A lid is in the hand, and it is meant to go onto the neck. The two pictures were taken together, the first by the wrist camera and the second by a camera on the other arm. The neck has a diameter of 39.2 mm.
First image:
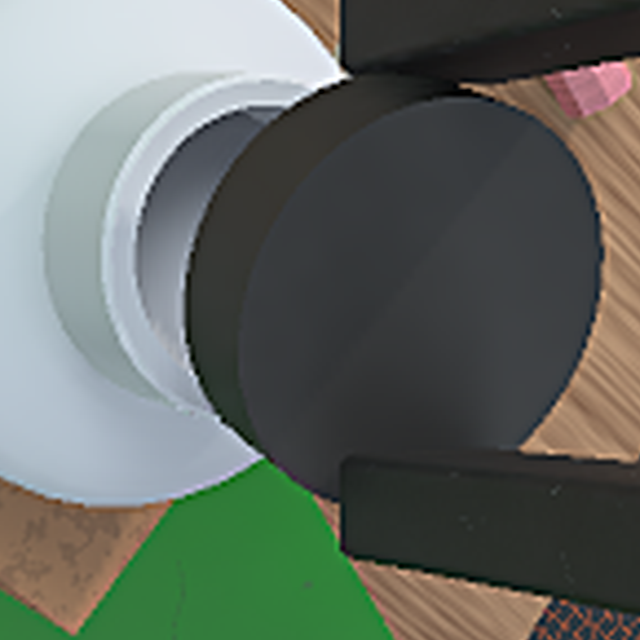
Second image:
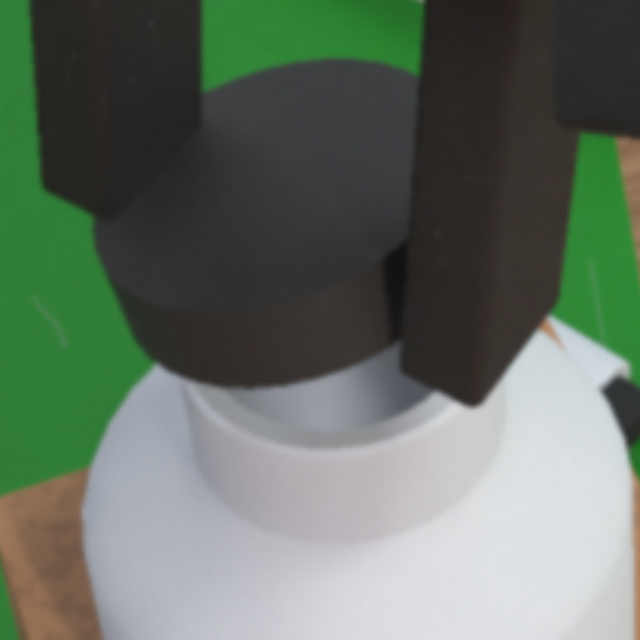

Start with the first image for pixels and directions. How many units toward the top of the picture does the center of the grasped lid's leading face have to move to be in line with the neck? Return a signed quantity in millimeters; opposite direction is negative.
0
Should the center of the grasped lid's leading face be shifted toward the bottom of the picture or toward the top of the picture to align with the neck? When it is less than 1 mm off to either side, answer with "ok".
ok
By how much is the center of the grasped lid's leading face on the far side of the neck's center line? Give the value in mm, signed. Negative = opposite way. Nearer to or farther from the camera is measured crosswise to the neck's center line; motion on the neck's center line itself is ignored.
4
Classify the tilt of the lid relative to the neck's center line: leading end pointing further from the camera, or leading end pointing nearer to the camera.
Nearer
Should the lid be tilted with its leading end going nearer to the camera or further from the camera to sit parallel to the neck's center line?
Further
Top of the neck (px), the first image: (266, 251)
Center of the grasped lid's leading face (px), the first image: (367, 273)
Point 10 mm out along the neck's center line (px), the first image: (313, 259)
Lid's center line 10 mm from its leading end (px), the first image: (420, 304)
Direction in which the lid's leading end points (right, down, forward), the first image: [-0.50, -0.34, 0.80]
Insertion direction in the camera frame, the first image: [-0.51, -0.12, 0.85]
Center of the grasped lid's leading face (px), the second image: (304, 255)
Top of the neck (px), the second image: (337, 326)
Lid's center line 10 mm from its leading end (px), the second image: (279, 191)
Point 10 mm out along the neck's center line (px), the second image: (331, 269)
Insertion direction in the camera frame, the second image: [0.04, 0.77, 0.64]
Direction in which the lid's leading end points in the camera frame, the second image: [0.24, 0.80, 0.55]
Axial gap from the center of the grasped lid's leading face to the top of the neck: 15 mm
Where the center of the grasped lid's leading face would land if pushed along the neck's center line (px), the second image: (315, 343)
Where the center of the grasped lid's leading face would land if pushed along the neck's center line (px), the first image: (293, 260)
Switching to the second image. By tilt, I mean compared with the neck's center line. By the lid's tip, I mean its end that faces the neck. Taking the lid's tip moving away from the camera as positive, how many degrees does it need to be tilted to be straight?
7°
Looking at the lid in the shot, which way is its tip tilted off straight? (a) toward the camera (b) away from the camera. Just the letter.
a
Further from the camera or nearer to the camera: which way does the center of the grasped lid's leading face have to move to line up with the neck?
Further
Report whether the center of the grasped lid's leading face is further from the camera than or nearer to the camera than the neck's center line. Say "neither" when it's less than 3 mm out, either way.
neither
